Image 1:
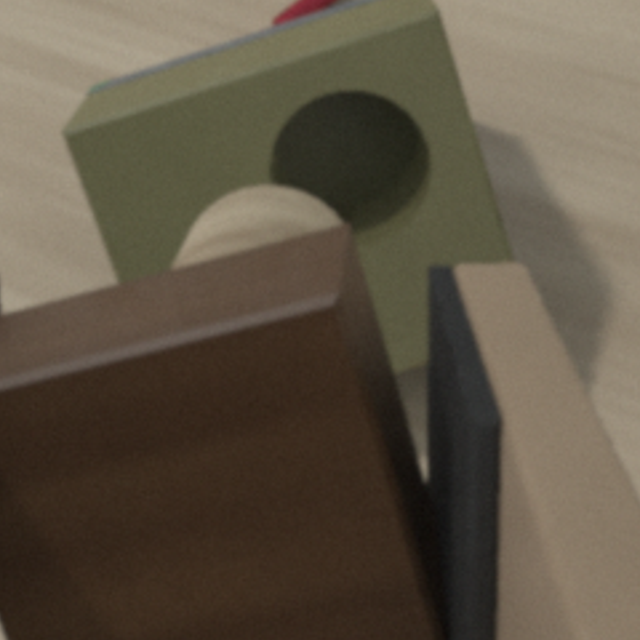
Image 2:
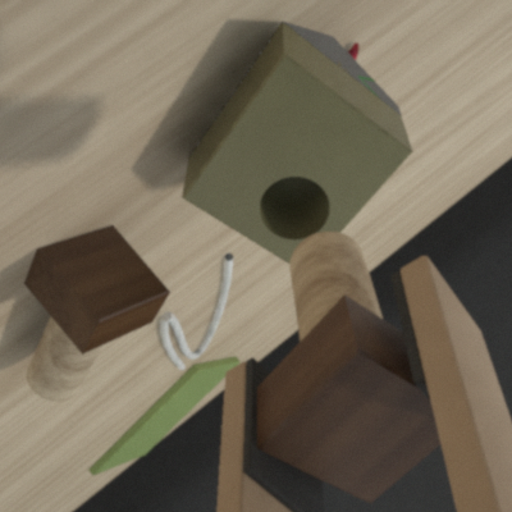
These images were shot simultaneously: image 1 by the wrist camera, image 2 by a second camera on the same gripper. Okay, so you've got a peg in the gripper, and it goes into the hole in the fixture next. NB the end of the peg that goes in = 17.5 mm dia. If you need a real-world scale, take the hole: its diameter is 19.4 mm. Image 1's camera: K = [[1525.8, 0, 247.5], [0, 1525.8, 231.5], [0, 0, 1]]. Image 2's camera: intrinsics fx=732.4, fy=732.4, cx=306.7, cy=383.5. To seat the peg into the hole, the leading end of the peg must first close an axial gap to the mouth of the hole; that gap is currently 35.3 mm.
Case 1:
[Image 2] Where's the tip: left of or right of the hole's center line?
Right
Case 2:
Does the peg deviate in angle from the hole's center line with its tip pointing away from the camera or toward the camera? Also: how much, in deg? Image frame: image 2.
2.2 degrees away
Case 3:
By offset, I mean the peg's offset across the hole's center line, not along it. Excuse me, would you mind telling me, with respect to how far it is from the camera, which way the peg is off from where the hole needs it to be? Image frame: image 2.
Too near the camera
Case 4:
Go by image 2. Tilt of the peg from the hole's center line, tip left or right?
Left
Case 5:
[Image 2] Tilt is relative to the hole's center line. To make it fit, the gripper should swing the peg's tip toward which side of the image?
Right
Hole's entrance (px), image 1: (350, 170)
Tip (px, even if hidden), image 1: (272, 267)
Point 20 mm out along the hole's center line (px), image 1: (356, 213)
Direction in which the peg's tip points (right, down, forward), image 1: [0.10, -0.27, 0.96]
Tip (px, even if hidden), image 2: (326, 260)
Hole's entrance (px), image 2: (294, 209)
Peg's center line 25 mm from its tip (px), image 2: (339, 322)
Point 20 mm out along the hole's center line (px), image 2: (296, 248)
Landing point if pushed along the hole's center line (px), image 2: (318, 188)
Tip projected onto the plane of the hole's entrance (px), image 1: (277, 181)
